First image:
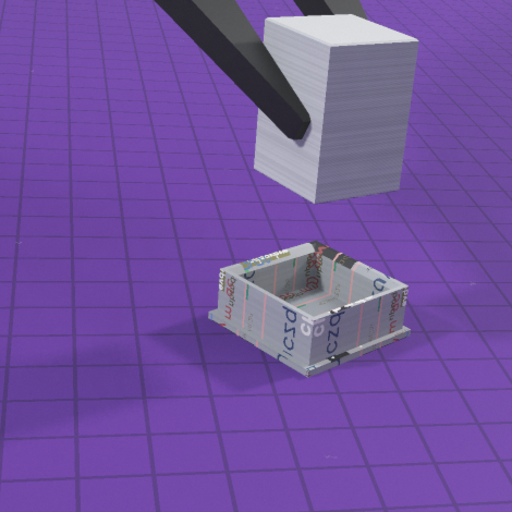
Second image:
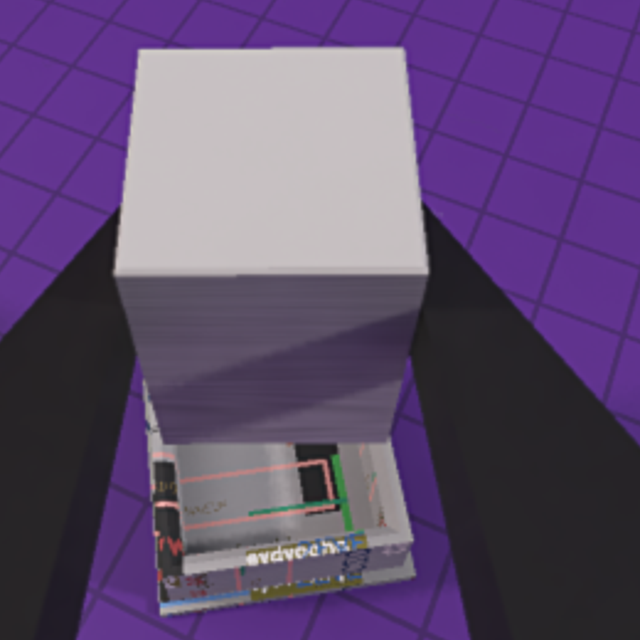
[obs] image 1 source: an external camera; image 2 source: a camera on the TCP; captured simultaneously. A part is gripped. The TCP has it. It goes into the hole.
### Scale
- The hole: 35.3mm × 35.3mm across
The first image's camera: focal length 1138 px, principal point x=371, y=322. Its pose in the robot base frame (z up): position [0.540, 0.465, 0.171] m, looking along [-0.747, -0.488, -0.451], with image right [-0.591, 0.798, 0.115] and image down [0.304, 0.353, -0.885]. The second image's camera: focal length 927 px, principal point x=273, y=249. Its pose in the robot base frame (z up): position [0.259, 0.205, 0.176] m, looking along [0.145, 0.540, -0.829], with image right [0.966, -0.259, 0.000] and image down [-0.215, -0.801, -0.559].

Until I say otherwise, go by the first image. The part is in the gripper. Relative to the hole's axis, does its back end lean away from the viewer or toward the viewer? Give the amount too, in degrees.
Away, 1°
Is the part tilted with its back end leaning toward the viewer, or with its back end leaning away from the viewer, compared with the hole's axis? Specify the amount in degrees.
Away, 1°
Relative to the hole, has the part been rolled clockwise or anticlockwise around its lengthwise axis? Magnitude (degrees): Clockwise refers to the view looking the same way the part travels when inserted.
Clockwise, 8°
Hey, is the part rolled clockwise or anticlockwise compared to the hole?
Clockwise
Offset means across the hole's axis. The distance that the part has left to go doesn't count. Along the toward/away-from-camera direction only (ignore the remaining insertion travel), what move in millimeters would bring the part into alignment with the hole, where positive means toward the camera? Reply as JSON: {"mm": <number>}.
{"mm": -1.5}
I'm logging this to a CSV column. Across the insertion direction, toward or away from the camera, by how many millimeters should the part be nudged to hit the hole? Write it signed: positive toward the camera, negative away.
-1.5
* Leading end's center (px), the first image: x=325, y=180
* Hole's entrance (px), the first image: x=314, y=277
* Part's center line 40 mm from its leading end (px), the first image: x=339, y=49
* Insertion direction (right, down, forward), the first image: [-0.11, 0.88, 0.45]
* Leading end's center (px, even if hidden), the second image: x=274, y=345
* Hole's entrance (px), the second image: x=270, y=440
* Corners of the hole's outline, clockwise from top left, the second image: x=165, y=365, x=348, y=341, x=387, y=522, x=182, y=552
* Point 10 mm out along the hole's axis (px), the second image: x=270, y=417
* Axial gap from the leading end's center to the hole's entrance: 33.4 mm
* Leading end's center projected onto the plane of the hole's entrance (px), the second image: x=274, y=432
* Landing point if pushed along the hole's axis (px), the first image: x=315, y=279
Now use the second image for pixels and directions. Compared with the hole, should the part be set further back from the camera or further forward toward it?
Further forward
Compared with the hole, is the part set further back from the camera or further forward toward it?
Further back
